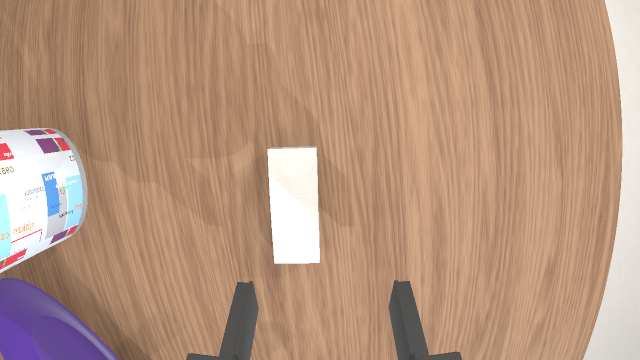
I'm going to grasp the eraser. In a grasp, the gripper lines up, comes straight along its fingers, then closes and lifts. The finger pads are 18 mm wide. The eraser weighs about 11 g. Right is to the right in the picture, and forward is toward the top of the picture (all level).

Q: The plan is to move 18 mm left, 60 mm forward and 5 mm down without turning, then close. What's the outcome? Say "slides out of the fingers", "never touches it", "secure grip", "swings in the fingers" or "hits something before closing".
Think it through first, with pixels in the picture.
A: Open fingertips: (208, 155) and (351, 152)
Their height above the table: 28 mm
Way in: clear.
Between the pads: nothing. They close 14 mm short of it.
Answer: never touches it

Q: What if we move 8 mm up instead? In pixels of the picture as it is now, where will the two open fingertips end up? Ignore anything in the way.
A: (252, 304) and (394, 303)

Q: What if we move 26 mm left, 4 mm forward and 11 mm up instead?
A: (190, 294) and (331, 299)

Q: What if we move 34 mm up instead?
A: (237, 342) and (409, 341)

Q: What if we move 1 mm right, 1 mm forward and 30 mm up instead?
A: (241, 333) and (408, 332)
